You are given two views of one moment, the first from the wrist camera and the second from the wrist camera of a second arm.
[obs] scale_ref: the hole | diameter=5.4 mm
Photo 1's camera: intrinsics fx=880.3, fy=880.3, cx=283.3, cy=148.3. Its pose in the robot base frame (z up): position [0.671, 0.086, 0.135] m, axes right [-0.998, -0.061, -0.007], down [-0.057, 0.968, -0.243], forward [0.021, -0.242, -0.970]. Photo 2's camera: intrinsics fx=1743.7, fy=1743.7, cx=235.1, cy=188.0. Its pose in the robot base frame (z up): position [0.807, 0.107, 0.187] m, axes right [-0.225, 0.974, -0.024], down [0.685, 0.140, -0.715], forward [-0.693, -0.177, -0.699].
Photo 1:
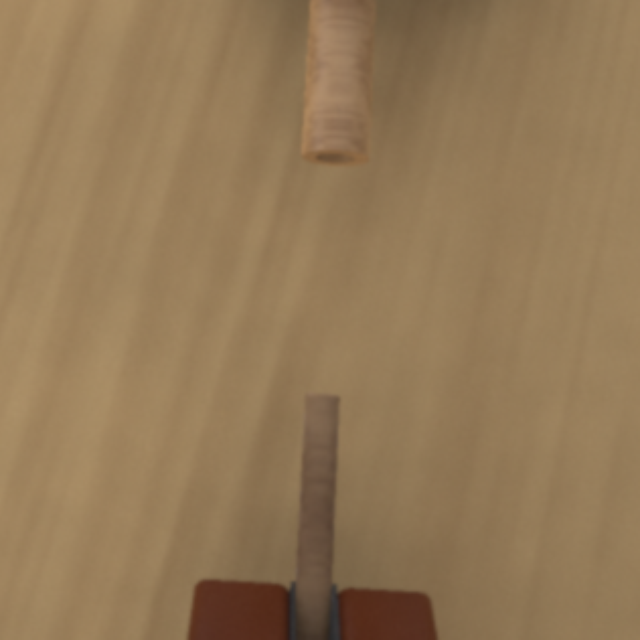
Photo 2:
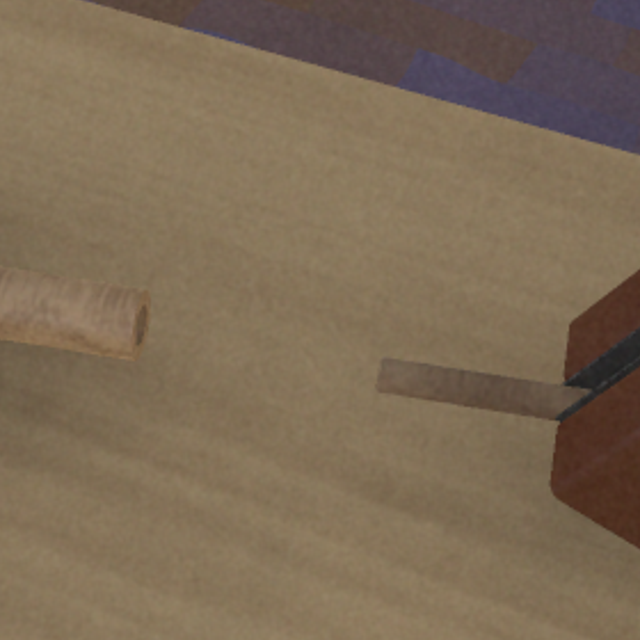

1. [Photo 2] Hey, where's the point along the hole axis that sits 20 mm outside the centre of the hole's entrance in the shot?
(293, 349)

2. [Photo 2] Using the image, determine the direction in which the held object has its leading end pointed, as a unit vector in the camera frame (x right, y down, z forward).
[-0.97, -0.14, 0.18]

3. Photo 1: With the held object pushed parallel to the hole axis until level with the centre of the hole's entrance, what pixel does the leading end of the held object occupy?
(333, 161)

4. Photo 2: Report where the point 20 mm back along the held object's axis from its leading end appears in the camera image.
(538, 399)

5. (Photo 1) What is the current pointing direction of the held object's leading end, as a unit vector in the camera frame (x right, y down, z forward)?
[0.06, -0.97, 0.24]

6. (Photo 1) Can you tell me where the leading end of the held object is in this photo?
(322, 394)

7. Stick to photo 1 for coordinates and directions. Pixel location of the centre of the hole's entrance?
(335, 158)

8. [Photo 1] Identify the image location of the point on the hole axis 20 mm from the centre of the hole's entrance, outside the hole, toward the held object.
(328, 307)

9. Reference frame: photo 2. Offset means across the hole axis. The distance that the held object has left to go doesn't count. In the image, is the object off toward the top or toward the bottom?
Bottom

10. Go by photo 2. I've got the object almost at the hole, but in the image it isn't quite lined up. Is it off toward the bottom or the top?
bottom

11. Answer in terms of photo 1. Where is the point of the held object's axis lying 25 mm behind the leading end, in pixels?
(312, 605)

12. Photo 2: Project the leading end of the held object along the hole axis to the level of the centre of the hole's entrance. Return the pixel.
(141, 336)

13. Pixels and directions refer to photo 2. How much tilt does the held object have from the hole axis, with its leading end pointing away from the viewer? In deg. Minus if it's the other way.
0.0

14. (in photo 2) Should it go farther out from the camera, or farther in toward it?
Farther in toward the camera, 1.4 mm.

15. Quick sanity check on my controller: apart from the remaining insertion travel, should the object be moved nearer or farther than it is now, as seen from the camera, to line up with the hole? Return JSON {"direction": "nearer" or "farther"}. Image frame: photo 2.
{"direction": "nearer"}

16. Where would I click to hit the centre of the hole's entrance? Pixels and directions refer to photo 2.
(141, 325)

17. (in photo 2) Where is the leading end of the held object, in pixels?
(379, 374)

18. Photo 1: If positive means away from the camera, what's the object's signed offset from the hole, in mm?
+2.0 mm

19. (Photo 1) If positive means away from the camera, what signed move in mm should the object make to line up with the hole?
-2.0 mm
